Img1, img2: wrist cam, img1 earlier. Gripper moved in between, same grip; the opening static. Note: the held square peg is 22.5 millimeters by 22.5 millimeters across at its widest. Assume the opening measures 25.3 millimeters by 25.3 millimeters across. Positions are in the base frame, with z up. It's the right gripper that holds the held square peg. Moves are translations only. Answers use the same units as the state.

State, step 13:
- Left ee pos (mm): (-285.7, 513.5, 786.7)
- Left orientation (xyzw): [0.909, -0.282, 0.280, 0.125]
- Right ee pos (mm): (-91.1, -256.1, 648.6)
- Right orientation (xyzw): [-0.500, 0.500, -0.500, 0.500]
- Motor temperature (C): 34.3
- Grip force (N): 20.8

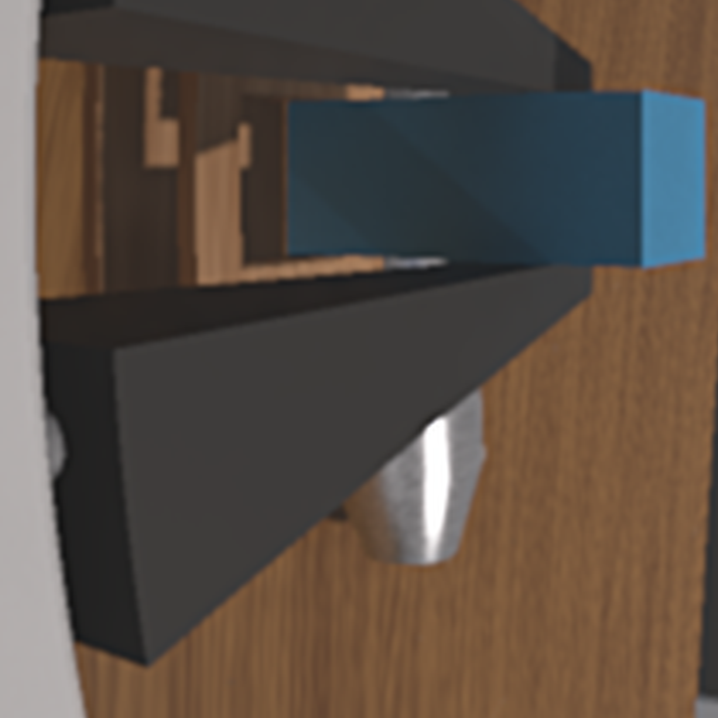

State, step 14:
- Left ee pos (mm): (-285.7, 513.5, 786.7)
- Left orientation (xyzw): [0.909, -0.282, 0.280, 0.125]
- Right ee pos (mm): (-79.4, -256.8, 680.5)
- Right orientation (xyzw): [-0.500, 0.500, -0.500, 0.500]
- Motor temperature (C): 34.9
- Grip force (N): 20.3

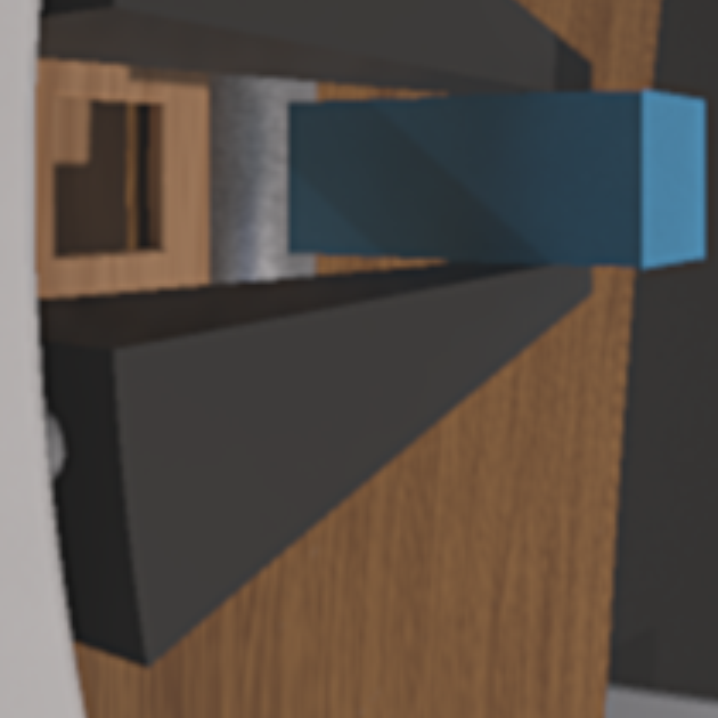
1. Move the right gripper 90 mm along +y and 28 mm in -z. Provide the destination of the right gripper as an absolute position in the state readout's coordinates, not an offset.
(-79.4, -166.8, 652.5)
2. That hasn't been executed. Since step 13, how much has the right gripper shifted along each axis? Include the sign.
(11.7, -0.7, 31.9)
